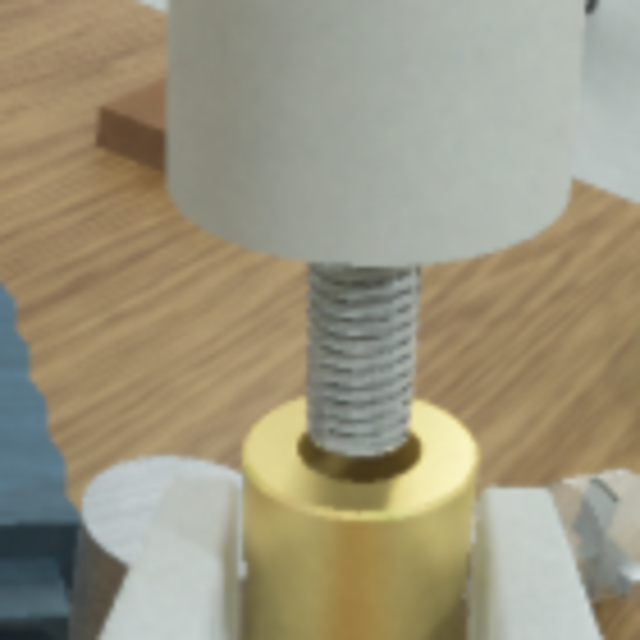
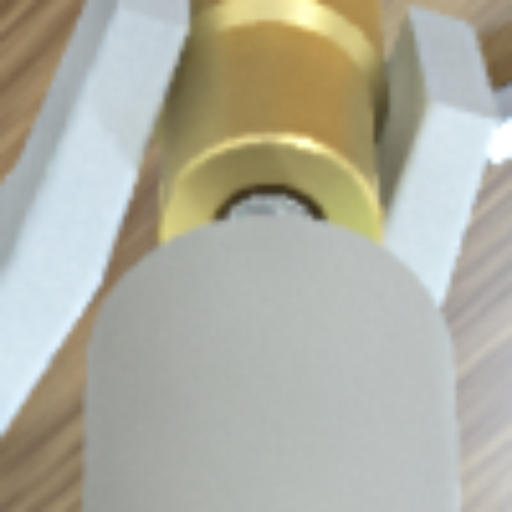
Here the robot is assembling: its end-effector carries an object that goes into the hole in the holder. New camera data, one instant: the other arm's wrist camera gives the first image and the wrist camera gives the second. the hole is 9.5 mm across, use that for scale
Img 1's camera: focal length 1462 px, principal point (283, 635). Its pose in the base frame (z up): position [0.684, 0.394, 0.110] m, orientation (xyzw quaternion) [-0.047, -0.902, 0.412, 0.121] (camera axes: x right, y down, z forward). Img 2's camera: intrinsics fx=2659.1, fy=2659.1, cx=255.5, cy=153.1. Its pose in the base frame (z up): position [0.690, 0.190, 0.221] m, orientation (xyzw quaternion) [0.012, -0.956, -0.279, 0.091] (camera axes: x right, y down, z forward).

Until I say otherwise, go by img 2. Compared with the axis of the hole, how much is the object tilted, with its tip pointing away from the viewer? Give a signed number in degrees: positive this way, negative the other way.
0

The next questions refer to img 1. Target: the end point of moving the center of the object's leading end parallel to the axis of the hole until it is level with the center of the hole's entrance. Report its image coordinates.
(357, 443)

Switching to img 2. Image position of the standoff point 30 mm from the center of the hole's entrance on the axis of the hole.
(271, 461)

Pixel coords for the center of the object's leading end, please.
(269, 236)

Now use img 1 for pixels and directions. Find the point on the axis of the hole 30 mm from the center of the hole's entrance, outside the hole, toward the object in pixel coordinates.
(377, 26)

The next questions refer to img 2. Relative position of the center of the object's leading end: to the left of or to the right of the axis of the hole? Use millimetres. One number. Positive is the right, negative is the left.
0.0

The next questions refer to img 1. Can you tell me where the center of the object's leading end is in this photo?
(357, 430)

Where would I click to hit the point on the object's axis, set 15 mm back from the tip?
(365, 237)

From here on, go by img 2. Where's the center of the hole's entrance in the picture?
(269, 235)

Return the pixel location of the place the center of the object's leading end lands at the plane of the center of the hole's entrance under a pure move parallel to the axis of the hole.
(268, 229)

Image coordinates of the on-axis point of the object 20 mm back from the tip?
(270, 381)

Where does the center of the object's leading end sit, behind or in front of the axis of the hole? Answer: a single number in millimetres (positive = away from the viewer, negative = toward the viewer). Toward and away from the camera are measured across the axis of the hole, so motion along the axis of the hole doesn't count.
-0.6

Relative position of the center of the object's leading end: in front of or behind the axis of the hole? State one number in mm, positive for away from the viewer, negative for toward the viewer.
-0.6

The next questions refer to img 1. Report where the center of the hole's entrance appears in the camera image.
(360, 447)

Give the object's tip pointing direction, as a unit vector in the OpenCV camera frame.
[0.00, 0.78, 0.63]

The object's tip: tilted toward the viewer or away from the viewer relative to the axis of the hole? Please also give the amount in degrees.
0°
